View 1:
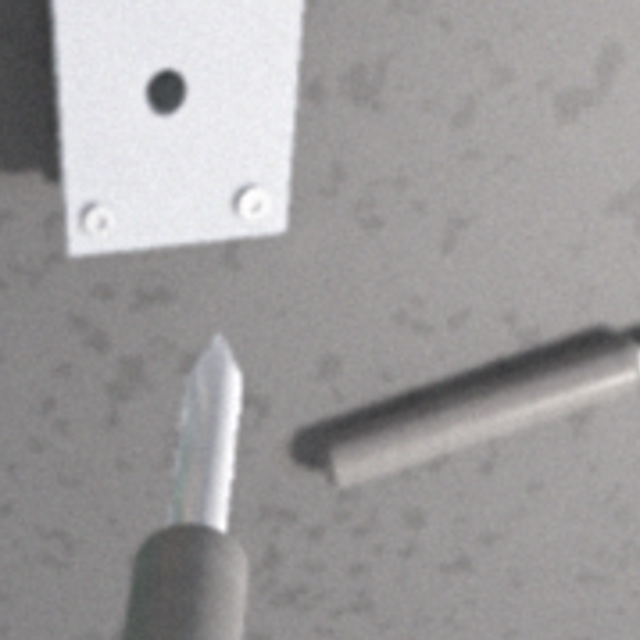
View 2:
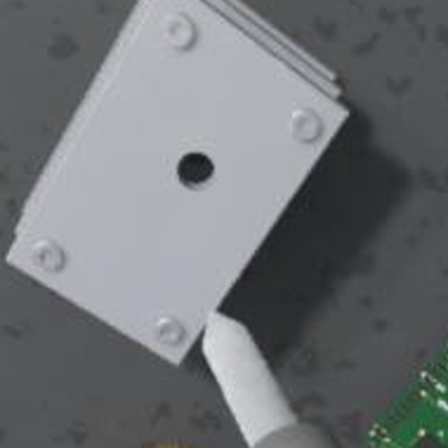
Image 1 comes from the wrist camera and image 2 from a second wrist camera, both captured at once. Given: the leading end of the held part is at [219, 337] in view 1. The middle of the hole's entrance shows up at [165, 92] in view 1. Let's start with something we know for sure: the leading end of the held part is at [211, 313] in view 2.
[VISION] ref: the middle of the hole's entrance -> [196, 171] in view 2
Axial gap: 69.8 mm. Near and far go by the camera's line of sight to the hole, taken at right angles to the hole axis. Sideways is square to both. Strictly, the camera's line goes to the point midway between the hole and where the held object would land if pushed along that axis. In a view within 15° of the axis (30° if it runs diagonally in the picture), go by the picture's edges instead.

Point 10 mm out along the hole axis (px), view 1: [172, 116]
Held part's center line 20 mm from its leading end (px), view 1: [205, 444]
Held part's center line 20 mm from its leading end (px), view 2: [248, 385]
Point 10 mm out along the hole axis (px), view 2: [195, 189]
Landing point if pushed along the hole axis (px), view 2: [208, 153]
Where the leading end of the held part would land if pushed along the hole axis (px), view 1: [165, 120]
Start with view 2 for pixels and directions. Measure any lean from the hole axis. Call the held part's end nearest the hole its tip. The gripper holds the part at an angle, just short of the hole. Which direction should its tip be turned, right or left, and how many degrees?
Right, 12 degrees
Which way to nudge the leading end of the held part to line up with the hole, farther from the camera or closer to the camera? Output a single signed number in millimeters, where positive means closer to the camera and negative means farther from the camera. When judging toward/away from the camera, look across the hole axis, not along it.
-3
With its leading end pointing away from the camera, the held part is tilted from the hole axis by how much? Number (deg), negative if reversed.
-1
